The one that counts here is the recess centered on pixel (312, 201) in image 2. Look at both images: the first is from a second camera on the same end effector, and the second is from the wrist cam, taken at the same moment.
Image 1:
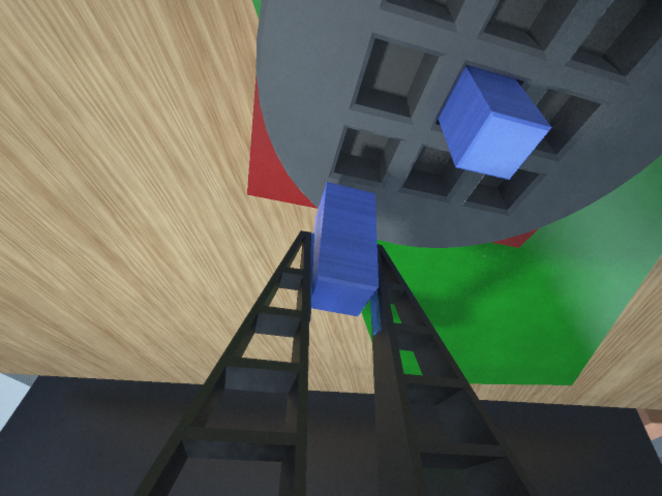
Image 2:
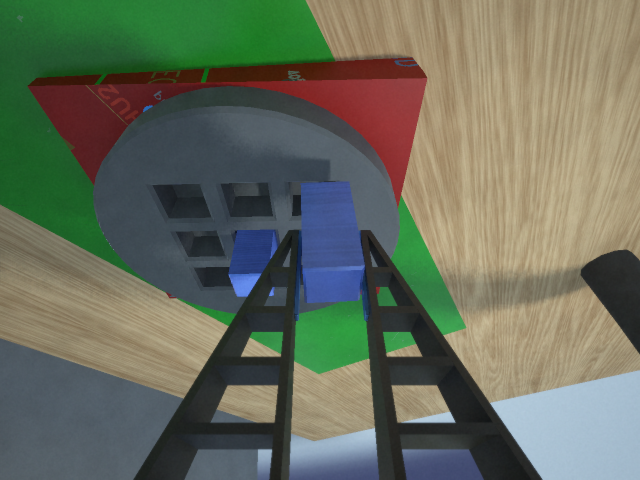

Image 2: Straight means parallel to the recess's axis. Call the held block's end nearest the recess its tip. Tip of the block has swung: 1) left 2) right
1
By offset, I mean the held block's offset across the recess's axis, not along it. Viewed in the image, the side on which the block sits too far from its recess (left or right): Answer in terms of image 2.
Right
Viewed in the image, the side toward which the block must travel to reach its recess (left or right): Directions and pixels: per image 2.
Left
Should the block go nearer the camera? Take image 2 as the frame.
No
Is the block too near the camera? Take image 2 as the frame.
Yes
